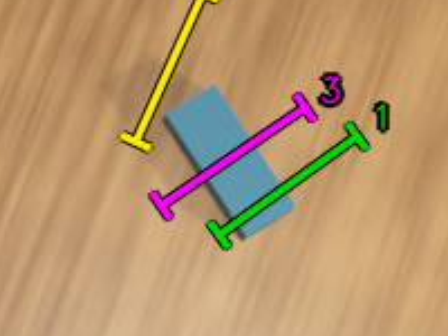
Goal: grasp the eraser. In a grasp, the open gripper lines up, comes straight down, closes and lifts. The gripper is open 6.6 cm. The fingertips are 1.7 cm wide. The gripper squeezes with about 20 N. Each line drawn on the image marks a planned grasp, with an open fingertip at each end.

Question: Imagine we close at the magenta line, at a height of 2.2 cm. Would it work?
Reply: No
